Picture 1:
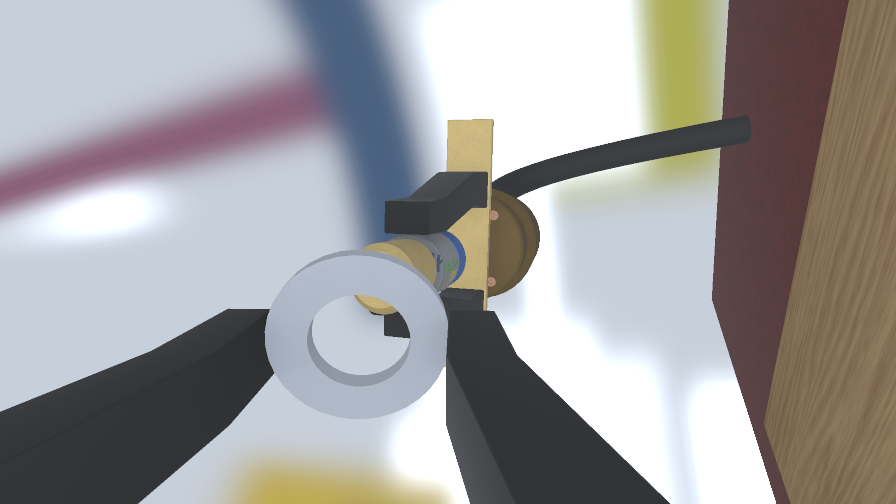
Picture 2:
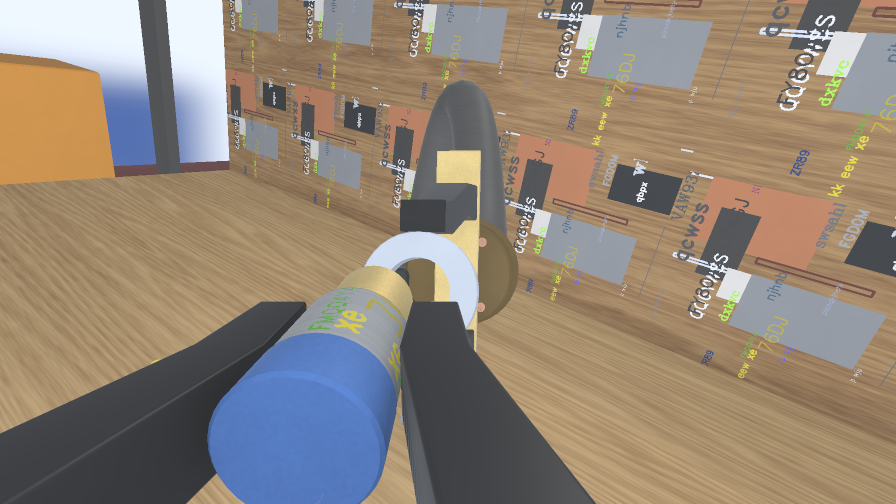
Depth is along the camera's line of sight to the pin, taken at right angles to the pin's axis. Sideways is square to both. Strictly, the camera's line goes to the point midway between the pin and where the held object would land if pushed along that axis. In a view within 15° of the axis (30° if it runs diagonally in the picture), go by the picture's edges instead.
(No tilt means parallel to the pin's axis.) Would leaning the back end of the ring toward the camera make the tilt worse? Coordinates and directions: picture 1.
Yes
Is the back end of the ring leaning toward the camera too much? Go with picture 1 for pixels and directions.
Yes
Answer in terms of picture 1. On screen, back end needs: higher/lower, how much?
Higher, 18°
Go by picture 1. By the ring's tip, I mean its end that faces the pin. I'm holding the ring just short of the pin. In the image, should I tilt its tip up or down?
Down
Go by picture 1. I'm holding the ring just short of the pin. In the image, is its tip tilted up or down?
Up
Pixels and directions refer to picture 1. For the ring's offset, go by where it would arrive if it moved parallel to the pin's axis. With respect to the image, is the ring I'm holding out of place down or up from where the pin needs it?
down
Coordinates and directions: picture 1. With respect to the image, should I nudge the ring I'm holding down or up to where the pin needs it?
up
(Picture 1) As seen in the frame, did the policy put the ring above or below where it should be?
Below
